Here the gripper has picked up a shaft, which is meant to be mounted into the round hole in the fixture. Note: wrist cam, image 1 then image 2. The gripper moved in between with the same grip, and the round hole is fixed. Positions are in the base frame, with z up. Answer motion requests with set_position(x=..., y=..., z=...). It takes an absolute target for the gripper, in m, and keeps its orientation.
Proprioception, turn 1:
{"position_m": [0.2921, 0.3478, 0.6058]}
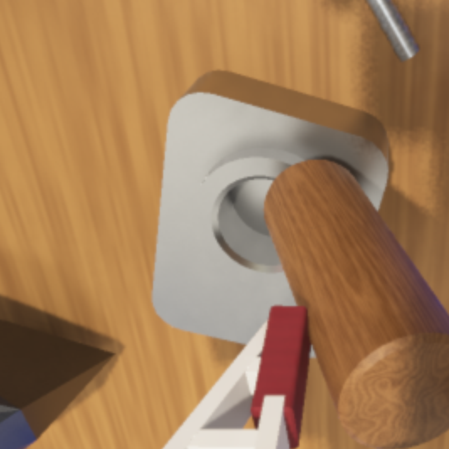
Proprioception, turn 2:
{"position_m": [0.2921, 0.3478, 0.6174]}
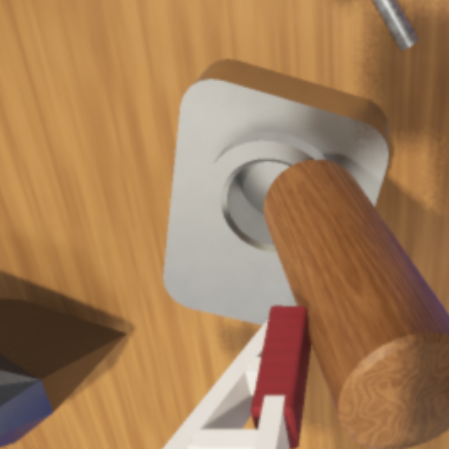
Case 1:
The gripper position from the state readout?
[0.2921, 0.3478, 0.6174]

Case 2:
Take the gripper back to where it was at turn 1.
set_position(x=0.2921, y=0.3478, z=0.6058)
